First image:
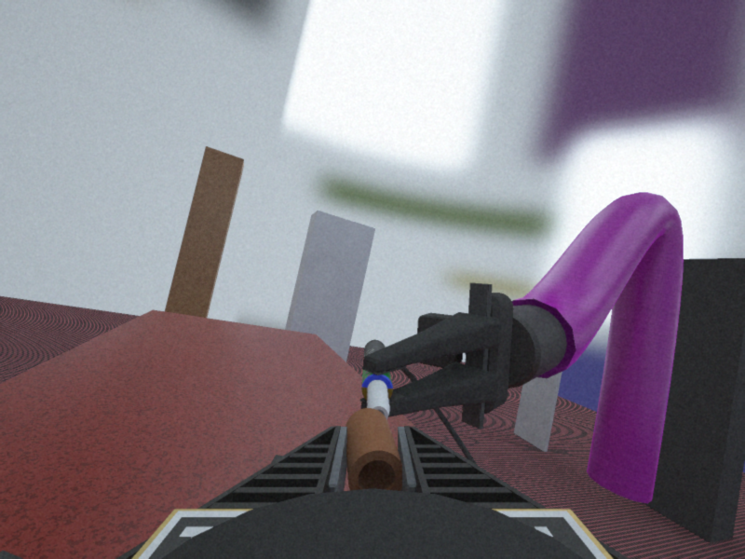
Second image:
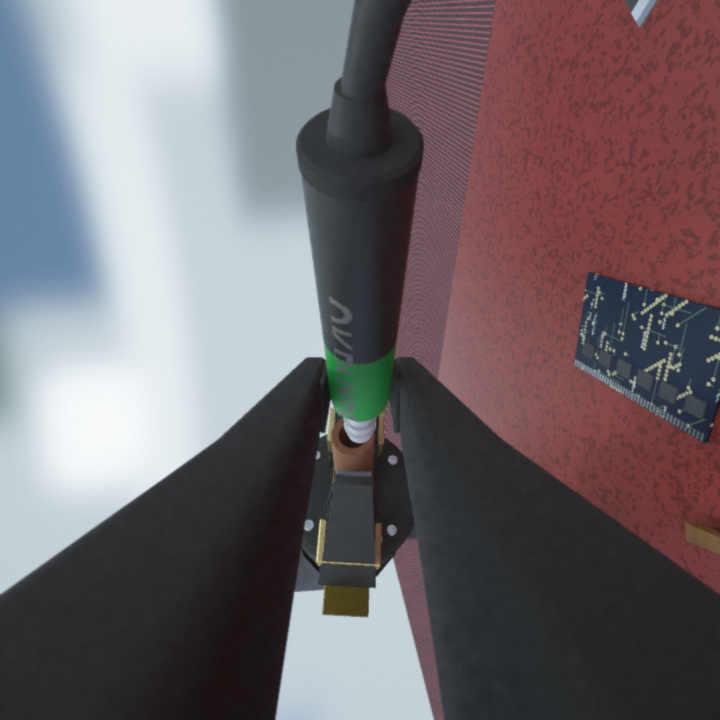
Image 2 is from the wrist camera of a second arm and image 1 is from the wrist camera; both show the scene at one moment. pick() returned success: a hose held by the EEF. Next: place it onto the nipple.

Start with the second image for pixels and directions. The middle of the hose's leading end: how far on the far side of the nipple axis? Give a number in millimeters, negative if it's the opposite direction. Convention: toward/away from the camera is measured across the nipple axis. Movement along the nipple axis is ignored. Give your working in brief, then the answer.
The second image: leading end at [352, 435], nipple at [360, 431]
The first image: leading end at [367, 429], nipple at [378, 415]
Let g be the gap along the axis, d the offset away from the second image's camera, and s the offset to the right in the second image
s ≈ -2.4 mm
In the second image it looks 1.3 mm out along the axis: 0.36 g - 0.93 d - 0.02 s = 1.3
In the first image it looks 4.2 mm out along the axis: 0.43 g - 0.12 d + 0.89 s = 4.2
Solving: g = 16.1 mm, d = 4.9 mm
Answer: 4.9
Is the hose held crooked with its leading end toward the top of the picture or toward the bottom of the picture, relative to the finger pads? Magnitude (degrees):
Up, 7°
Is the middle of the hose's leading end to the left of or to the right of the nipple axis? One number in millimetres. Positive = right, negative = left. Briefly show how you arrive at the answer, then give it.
Leading end at [352, 435], nipple at [360, 431]
Gap along the axis ≈ 15.9 mm
Pushed straight on, it lands at [352, 417]
Its miss has a component of 7.6 px left
Scale that way ≈ 3.15 px/mm
Offset = 7.6 / 3.15 = 2.4 mm
Answer: -2.4
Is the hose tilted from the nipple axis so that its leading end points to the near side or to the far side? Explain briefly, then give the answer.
Leading end at [352, 435]
20 mm back along its center line: [353, 459]
If it were straight, that would be at [353, 453]
The difference has a component of 5.8 px to the near side
At about 2.51 px/mm, that's 5.8 / 2.51 = 2.3 mm
Its rear end leans asin(2.3 / 20) = 7° that way, so its leading end points to the far side
Answer: Far side
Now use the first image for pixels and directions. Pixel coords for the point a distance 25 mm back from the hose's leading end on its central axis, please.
[376, 477]
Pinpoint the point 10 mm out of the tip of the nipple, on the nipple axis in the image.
[379, 428]
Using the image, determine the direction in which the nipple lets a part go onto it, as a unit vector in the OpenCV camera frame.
[-0.01, -0.03, 1.00]
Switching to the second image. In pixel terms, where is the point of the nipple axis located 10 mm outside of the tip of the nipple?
[360, 442]
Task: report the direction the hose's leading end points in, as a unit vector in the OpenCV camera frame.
[0.00, -0.60, -0.80]
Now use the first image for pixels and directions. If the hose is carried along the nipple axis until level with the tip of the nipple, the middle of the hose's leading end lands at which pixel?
[367, 408]
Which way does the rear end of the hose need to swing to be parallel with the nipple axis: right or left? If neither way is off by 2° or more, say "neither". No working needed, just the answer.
Left
